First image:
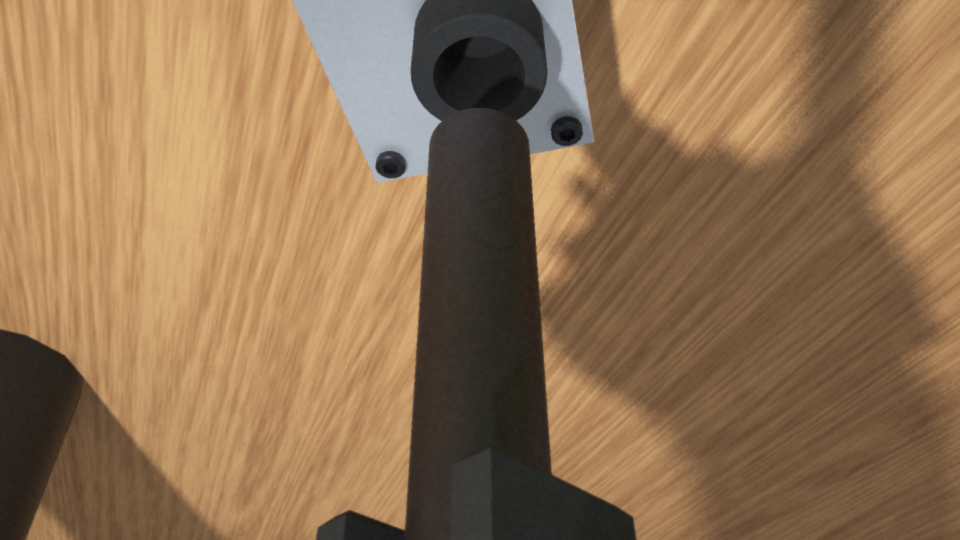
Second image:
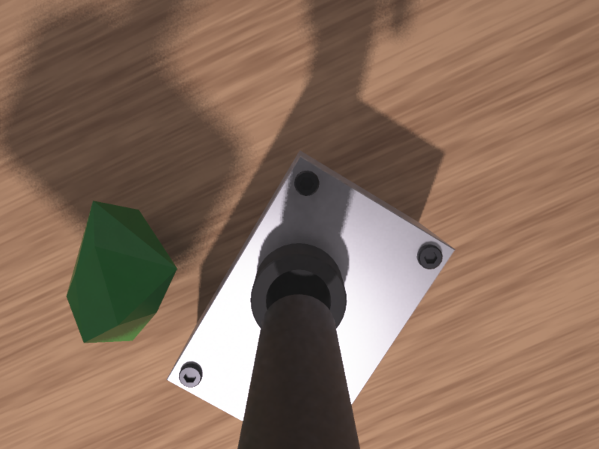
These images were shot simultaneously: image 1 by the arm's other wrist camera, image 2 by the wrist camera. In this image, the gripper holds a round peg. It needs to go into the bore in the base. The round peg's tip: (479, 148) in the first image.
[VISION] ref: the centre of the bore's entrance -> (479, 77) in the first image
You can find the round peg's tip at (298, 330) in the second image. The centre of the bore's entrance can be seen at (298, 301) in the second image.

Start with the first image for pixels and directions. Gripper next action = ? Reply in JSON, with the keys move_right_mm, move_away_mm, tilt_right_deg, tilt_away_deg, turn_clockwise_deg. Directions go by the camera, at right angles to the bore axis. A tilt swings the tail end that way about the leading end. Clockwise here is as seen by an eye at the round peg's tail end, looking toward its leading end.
{"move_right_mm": 0.1, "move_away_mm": 0.1, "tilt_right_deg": 0, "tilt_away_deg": 0, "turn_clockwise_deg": 0}
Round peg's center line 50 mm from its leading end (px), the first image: (479, 411)
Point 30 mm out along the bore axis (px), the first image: (479, 189)
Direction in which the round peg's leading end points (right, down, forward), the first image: [0.00, -0.76, 0.65]
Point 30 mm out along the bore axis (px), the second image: (298, 347)
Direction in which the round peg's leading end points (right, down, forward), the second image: [0.00, -0.17, 0.99]
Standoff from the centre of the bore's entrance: 20.2 mm
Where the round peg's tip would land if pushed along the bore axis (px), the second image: (298, 301)
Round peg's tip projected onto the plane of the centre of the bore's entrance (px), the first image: (478, 77)
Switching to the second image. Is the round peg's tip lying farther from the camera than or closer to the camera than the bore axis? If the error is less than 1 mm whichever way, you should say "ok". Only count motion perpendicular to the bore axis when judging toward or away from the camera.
ok
